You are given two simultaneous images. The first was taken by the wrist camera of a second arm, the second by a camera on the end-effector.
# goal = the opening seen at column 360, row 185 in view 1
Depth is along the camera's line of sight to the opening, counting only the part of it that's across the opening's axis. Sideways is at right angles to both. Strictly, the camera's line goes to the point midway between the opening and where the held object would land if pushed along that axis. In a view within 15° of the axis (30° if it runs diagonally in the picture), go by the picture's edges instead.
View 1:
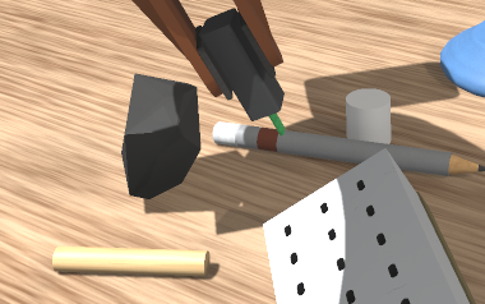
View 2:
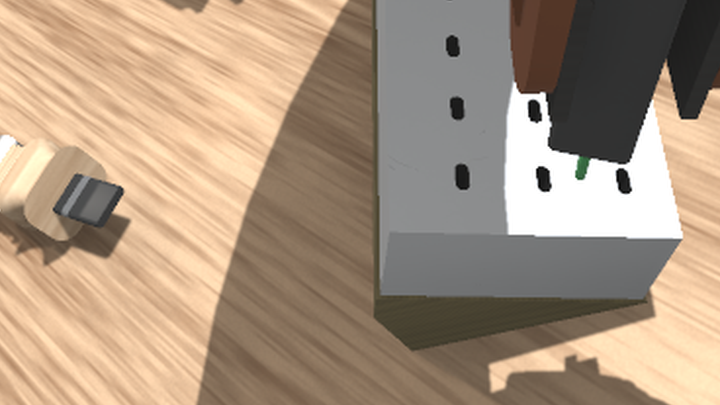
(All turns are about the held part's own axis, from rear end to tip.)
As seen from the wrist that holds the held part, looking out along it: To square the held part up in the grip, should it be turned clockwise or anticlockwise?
anticlockwise

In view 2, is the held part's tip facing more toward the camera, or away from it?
away
